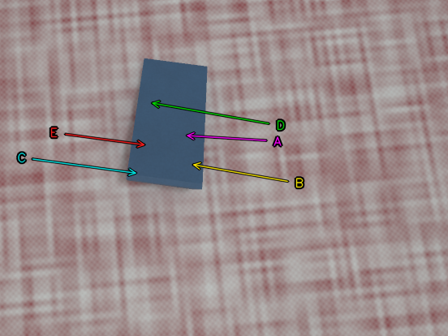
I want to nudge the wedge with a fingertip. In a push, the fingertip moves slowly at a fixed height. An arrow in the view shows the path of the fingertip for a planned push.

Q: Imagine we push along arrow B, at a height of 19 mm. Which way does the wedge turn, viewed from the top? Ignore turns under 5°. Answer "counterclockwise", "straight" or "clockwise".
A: clockwise
